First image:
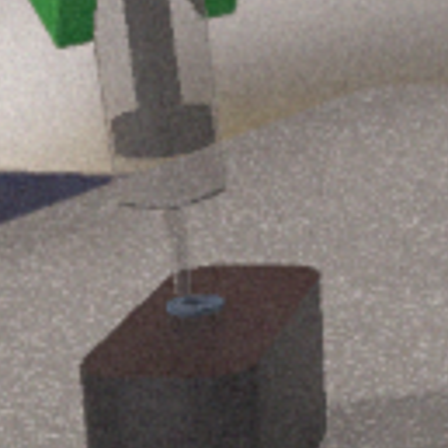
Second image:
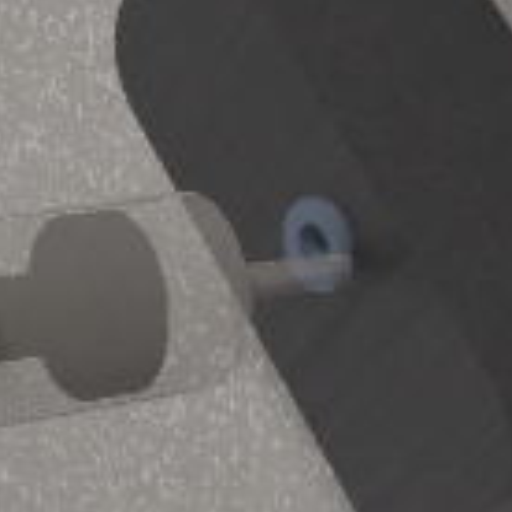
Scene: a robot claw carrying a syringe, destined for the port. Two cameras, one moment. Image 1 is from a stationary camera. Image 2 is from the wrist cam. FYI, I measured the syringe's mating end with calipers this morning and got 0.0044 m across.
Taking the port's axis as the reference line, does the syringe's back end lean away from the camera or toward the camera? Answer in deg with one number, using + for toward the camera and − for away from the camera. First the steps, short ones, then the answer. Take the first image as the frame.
If it were straight, the syringe would be seen about 76° from end-on
It's seen about 72° from end-on
Its back end leans 76 - 72 = 4° toward the camera, so its tip points away from the camera
Final answer: +4
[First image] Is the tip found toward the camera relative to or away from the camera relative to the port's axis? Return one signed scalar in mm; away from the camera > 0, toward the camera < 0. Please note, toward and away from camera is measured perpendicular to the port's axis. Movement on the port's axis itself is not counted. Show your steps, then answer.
The first image: tip at [184, 292], port at [195, 302]
The second image: tip at [344, 268], port at [313, 245]
Let g be the gap along the axis, d the offset away from the first image's camera, and s the offset to the right in the first image
s ≈ -2.1 mm
In the first image it looks 2.1 mm out along the axis: 0.97 g + 0.25 d = 2.1
In the second image it looks 3.5 mm across the axis (down is positive): 0.77 d + 0.63 s = 3.5
Solving: g = 0.6 mm, d = 6.3 mm
Final answer: +6.3
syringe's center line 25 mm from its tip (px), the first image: [168, 174]
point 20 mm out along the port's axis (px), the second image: [177, 281]
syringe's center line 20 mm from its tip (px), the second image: [203, 289]
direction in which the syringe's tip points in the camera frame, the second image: [0.85, -0.11, 0.51]
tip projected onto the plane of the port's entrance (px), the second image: [348, 267]
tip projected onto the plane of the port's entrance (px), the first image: [184, 295]
